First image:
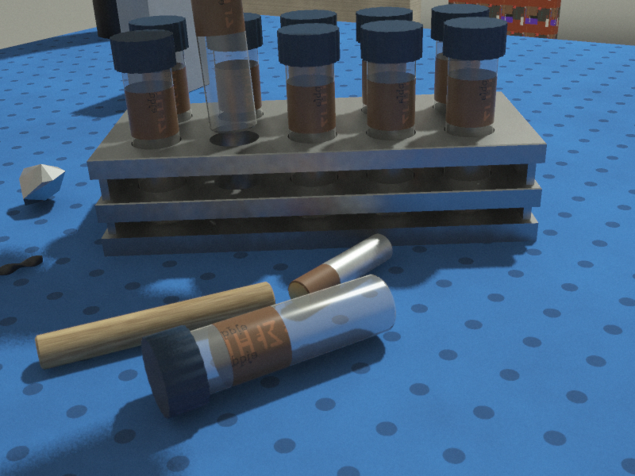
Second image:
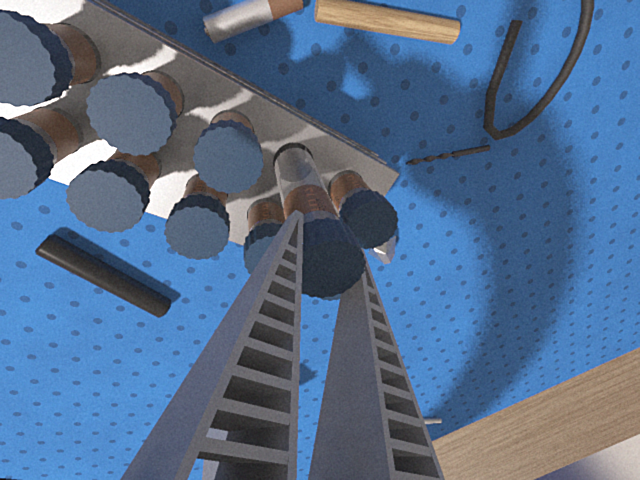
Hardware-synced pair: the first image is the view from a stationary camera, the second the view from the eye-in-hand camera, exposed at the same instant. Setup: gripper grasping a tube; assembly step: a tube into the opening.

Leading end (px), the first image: [233, 128]
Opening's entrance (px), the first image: [234, 138]
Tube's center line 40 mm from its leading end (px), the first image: [218, 18]
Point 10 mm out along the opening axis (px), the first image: [232, 112]
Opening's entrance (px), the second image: [293, 162]
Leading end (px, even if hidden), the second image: [294, 166]
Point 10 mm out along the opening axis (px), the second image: [296, 170]
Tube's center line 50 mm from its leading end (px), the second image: [314, 229]
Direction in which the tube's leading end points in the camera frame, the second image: [-0.19, -0.61, 0.77]
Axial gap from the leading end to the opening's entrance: 4 mm
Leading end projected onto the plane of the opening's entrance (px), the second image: [293, 163]
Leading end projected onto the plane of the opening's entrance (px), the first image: [234, 137]
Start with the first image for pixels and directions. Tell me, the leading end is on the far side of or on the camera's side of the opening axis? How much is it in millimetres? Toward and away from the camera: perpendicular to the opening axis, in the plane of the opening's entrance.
0 mm
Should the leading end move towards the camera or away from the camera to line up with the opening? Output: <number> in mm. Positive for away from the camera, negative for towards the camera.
0
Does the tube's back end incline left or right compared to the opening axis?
Left
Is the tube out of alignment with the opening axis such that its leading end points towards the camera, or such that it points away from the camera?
Towards
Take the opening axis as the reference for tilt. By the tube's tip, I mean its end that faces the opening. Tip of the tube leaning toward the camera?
Yes
